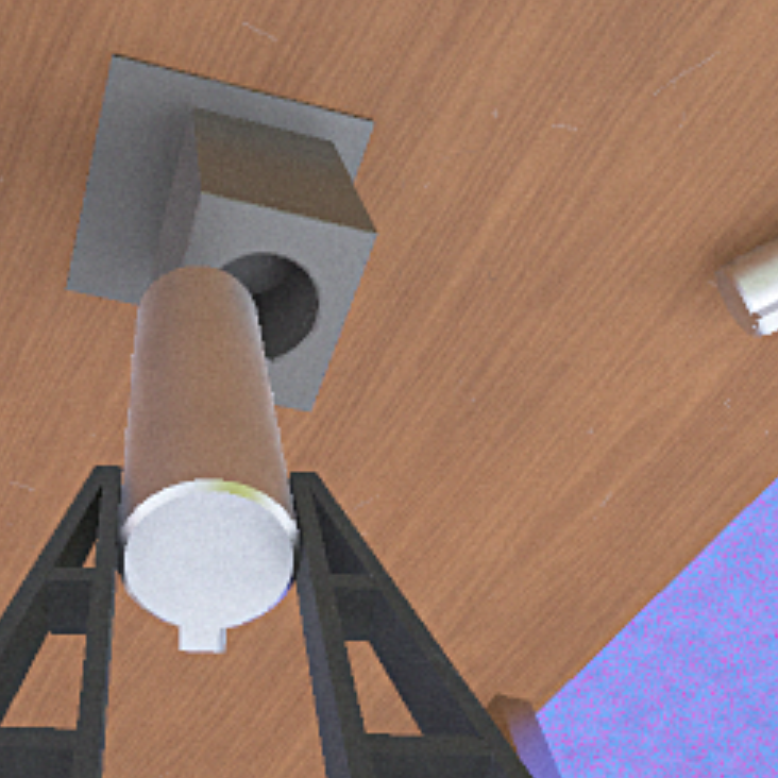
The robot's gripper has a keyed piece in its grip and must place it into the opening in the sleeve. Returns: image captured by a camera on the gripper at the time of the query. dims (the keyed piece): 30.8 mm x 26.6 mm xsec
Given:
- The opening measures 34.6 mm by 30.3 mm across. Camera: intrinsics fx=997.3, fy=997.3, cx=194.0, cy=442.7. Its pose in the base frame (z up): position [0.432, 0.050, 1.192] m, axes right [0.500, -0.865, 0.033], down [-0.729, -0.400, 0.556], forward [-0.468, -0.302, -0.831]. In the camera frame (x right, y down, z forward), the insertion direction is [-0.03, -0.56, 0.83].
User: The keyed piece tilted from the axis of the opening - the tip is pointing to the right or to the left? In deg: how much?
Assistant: 0°
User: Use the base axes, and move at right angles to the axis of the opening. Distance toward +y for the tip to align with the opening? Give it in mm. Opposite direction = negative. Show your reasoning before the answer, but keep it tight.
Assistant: Move to the right ≈ 15.2 mm, along [0.62, -0.78, 0.00]
Move further from the camera ≈ 16.7 mm, along [-0.78, -0.62, 0.00]
y: 15.2 × -0.78 + 16.7 × -0.62 = -22.2 mm
Final answer: -22.2
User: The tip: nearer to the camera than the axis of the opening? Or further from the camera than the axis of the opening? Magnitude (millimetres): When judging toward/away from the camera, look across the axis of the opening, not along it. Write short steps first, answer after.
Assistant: Tip at [196, 321], opening at [260, 310]
Gap along the axis ≈ 34.1 mm
Pushed straight in, it lands at [191, 259]
Its miss has a component of 60.8 px nearer to the camera
Scale that way ≈ 3.64 px/mm
Offset = 60.8 / 3.64 = 16.7 mm
Final answer: Nearer, 16.7 mm
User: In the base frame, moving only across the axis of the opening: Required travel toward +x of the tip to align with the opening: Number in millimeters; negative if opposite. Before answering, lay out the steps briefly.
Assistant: Move to the right ≈ 15.2 mm, along [0.62, -0.78, 0.00]
Move further from the camera ≈ 16.7 mm, along [-0.78, -0.62, 0.00]
x: 15.2 × 0.62 + 16.7 × -0.78 = -3.6 mm
Final answer: -3.6
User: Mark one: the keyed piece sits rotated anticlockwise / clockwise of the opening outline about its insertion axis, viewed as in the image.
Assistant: anticlockwise
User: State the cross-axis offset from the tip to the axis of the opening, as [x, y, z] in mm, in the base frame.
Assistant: [-3.7, -22.3, 0.0]
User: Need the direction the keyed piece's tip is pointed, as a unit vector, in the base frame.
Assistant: [-0.05, -0.05, -1.00]
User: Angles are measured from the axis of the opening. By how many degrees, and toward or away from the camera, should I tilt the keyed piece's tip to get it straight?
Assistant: 4 degrees, toward the camera.
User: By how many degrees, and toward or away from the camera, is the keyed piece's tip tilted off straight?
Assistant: 4 degrees, away from the camera.
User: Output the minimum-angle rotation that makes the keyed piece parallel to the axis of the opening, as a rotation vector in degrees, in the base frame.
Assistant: [3, -3, 0]
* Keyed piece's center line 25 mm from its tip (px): [199, 371]
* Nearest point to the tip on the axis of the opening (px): [273, 377]
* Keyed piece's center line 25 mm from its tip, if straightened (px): [201, 378]
